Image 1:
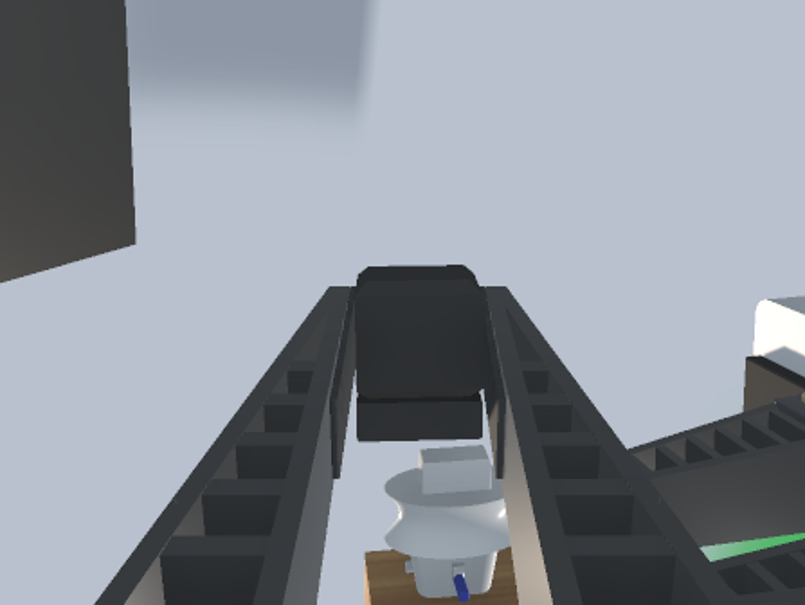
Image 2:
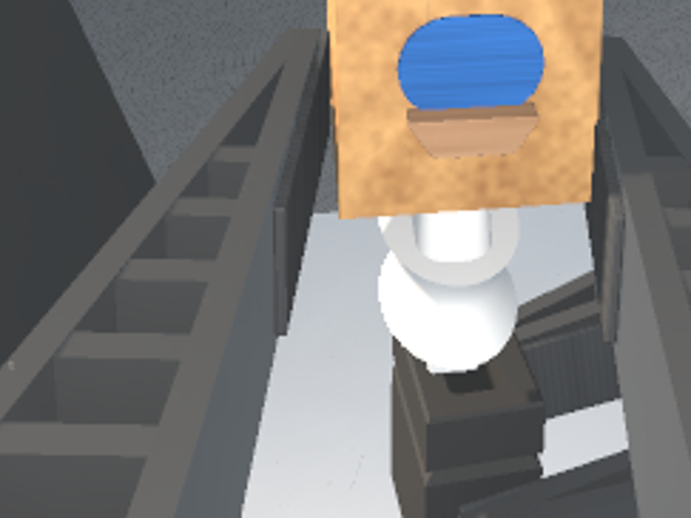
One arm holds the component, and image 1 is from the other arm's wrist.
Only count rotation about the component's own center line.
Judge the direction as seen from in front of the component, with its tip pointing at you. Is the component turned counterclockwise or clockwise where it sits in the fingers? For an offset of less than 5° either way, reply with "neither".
clockwise

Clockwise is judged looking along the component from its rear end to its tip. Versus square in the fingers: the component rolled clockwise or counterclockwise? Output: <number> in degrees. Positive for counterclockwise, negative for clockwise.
8

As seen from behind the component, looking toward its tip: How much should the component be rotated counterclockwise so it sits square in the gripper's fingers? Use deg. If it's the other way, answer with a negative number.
-8

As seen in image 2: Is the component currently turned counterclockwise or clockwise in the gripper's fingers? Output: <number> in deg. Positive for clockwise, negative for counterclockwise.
-8
